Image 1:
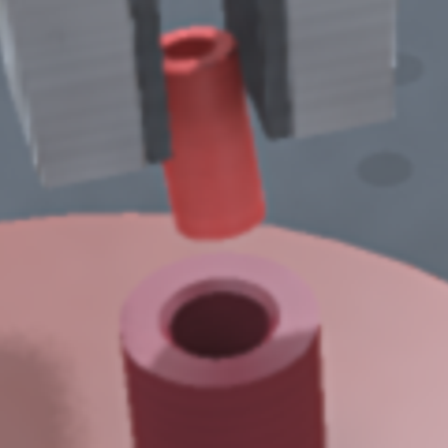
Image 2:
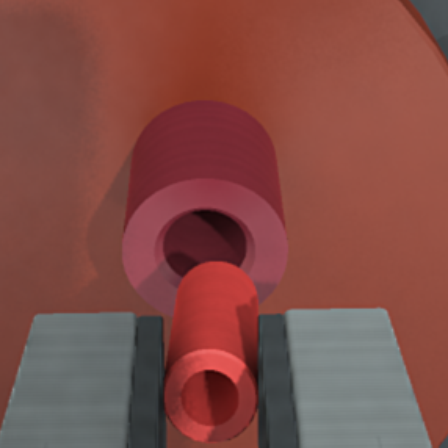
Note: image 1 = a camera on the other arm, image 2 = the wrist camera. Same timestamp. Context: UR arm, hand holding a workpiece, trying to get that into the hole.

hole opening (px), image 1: [219, 317]
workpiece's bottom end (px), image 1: [220, 217]
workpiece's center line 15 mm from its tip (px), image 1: [190, 57]
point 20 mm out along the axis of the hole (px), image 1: [203, 134]
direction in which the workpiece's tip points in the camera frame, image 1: [0.12, 0.84, 0.53]
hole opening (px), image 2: [205, 252]
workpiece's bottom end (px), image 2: [217, 301]
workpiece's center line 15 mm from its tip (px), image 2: [210, 391]
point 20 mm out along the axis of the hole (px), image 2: [206, 399]
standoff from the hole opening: 9.6 mm
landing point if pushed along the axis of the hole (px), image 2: [215, 238]
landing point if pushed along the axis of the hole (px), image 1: [227, 303]
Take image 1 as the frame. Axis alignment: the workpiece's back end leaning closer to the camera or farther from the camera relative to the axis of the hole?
farther
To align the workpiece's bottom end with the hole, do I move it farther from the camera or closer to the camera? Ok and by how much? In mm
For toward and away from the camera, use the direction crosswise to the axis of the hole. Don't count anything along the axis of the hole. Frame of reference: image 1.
closer, 1.7 mm
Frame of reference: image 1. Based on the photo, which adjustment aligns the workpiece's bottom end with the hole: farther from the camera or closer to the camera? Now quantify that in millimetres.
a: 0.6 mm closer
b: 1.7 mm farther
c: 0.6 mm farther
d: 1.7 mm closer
d
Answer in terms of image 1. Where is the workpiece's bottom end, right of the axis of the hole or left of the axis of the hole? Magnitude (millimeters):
right, 0.8 mm
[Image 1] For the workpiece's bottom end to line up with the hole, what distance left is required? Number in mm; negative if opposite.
+0.8
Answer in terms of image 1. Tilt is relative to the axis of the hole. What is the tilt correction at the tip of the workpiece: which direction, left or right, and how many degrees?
Left, 5°
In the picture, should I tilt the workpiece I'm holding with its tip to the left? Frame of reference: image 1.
Yes
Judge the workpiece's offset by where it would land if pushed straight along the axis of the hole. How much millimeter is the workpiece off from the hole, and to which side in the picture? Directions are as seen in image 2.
1.1 mm to the right
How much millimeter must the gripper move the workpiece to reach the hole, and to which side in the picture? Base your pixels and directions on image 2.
1.1 mm to the left
